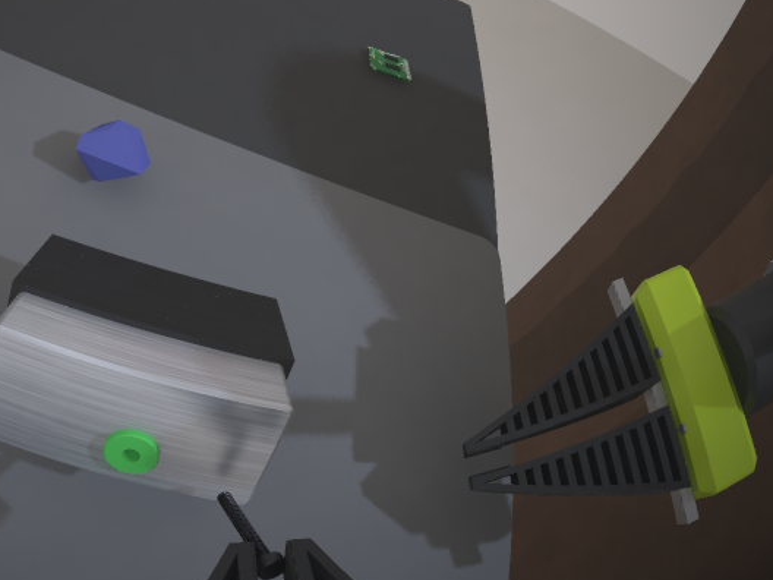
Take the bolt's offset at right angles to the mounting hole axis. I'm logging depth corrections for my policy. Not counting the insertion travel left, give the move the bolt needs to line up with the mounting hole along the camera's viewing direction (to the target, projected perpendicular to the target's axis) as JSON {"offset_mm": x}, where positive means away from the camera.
{"offset_mm": -11}
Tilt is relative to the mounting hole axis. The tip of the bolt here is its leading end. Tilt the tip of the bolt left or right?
Right
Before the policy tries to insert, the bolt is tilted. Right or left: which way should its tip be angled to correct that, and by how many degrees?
Right, 20 degrees
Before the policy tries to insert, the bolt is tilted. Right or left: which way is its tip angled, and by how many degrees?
Left, 20 degrees
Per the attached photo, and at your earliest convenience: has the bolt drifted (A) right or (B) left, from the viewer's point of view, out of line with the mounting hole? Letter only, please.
A
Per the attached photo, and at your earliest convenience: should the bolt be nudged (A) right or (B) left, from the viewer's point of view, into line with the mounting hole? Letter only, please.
B
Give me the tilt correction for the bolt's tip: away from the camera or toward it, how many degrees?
Toward the camera, 3°
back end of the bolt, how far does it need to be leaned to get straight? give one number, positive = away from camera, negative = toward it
+3°
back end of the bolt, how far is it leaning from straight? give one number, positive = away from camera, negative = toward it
-3°
